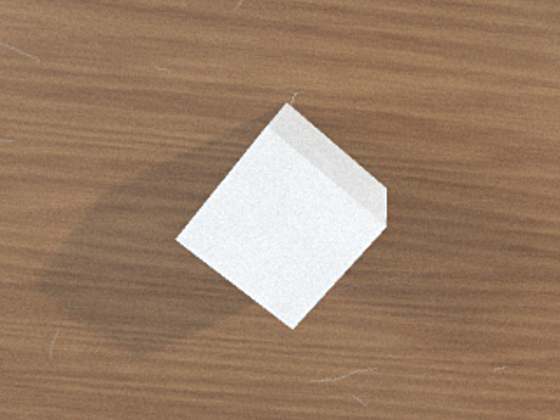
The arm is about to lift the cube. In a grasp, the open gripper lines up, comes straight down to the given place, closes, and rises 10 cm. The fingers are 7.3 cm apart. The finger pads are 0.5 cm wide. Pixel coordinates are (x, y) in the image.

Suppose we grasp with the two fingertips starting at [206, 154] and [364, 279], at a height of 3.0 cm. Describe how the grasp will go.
It's held firmly, and lifts cleanly.
